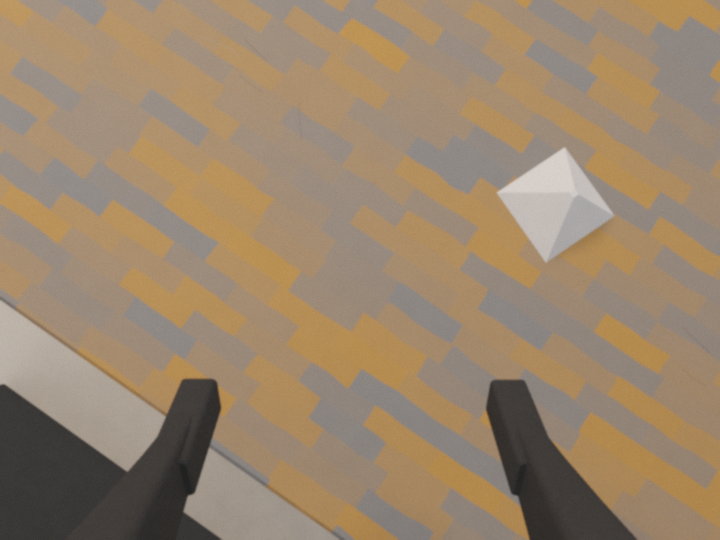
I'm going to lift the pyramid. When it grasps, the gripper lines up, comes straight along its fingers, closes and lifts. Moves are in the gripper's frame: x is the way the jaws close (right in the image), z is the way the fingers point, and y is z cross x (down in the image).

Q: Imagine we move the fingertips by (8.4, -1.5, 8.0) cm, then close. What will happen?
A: The fingers miss it, and close on air.
